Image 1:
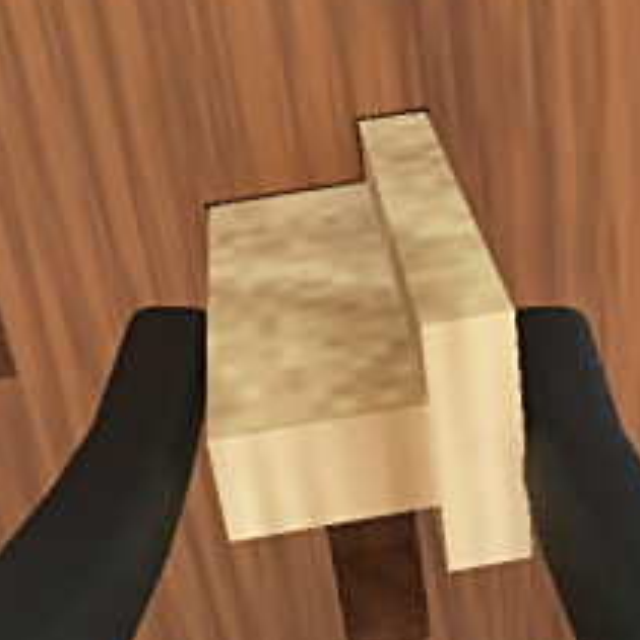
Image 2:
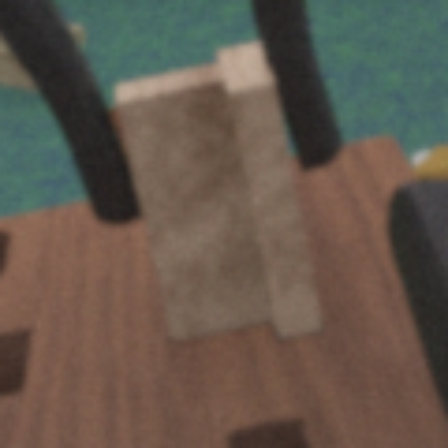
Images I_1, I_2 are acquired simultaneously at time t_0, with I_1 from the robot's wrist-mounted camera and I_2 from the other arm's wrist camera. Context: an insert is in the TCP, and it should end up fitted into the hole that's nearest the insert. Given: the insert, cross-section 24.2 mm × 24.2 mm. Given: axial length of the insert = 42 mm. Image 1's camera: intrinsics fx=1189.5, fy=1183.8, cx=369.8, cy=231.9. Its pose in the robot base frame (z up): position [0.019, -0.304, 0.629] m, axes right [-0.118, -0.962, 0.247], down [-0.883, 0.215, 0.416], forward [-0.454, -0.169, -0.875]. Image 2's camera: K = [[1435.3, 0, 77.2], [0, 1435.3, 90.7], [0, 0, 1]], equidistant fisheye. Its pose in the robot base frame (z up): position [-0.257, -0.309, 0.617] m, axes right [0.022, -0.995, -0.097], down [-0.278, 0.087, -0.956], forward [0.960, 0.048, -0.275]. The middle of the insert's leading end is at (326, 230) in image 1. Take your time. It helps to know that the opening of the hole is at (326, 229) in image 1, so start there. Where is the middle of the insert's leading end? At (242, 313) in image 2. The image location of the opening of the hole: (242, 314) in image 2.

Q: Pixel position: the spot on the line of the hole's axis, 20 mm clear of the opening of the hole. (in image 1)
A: (344, 322)
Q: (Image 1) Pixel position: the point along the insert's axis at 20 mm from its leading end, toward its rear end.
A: (344, 323)
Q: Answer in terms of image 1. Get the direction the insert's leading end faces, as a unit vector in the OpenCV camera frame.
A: [-0.12, -0.44, 0.89]
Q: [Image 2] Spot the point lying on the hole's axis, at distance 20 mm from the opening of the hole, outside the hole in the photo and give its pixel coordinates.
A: (219, 205)
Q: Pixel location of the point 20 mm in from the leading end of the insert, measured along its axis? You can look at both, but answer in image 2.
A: (218, 204)
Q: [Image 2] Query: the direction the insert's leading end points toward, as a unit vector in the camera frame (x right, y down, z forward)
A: [0.23, 0.94, 0.27]
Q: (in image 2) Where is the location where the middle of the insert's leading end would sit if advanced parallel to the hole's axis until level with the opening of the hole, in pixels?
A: (242, 314)
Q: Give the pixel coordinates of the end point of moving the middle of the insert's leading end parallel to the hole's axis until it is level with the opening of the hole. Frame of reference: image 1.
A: (326, 229)
